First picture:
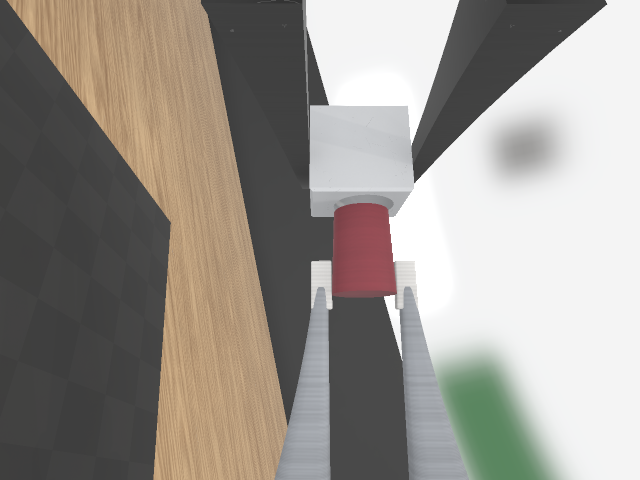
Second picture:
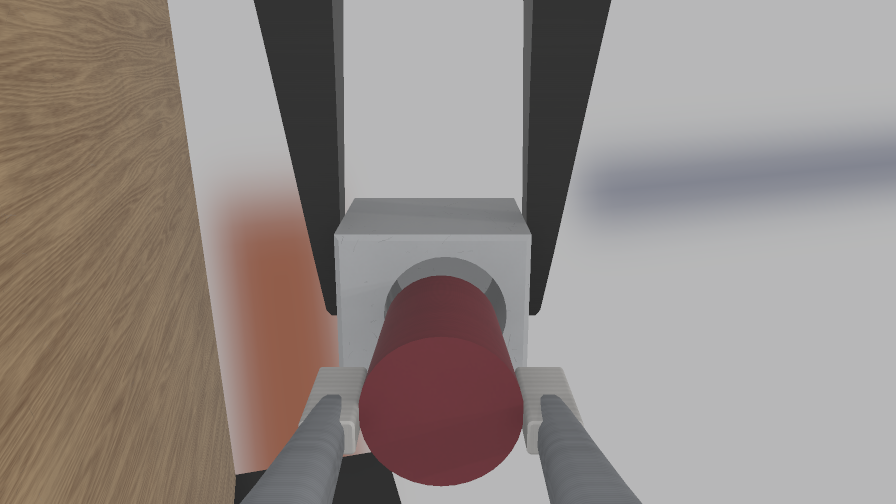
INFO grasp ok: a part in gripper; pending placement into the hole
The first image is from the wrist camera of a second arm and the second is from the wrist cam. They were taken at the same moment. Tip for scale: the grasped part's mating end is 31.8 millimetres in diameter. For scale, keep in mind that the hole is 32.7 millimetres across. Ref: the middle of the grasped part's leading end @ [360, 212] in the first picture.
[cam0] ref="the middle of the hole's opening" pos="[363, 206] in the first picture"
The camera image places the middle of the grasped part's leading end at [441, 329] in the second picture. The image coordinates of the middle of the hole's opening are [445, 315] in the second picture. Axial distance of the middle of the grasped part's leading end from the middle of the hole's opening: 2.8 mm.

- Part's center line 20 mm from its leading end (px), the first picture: [362, 247]
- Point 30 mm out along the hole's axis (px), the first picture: [365, 259]
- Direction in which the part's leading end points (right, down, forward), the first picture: [-0.01, -0.97, 0.26]
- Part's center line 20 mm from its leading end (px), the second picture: [441, 361]
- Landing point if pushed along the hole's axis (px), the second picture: [441, 325]
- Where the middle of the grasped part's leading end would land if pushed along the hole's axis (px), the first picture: [360, 207]

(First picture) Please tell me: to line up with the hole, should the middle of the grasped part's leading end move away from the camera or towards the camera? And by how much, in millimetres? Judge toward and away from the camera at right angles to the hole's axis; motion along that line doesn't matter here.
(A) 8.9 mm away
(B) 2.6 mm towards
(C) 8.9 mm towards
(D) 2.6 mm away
B

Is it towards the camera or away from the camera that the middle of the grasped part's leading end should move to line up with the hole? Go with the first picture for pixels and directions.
Towards

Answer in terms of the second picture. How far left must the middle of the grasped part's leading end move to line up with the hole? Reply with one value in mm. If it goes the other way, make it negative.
-1.1

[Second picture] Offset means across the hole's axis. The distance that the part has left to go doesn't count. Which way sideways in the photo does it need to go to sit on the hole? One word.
right

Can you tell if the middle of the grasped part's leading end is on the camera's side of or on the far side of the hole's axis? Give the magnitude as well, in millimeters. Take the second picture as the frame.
2.8 mm to the far side

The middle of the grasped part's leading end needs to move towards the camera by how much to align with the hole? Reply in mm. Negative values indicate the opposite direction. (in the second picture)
2.8
